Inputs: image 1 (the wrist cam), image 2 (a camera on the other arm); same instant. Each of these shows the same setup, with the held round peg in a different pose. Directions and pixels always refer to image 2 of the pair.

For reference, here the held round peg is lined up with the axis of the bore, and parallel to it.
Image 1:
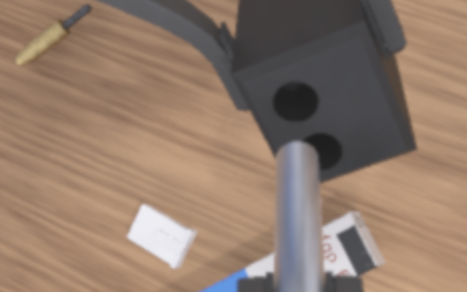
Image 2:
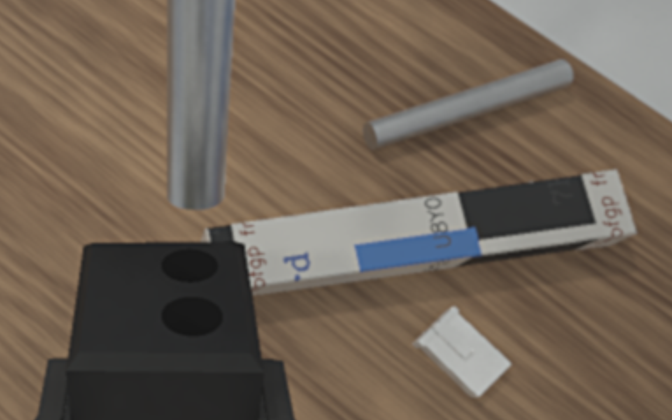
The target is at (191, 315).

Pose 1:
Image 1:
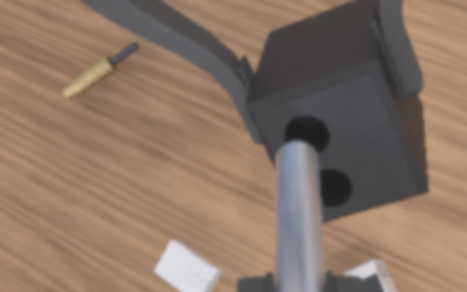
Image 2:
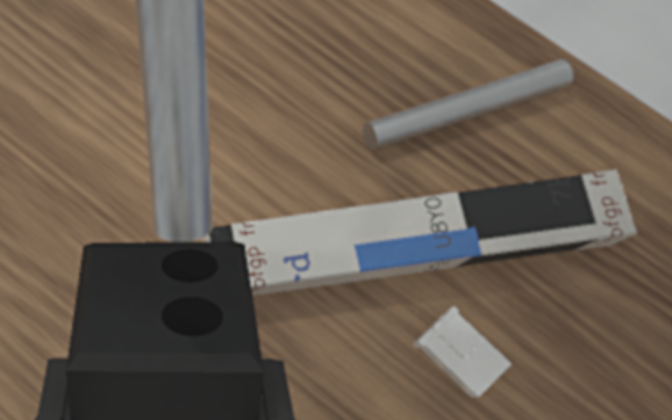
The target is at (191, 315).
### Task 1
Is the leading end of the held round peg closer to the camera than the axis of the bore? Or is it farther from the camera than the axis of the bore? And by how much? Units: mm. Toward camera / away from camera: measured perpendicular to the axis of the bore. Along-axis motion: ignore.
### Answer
6 mm closer
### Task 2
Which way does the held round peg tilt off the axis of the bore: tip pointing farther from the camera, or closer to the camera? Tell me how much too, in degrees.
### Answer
6° closer
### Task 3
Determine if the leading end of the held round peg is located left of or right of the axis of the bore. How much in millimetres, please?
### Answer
2 mm left
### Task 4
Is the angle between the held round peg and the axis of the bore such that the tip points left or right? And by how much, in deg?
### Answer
4° right
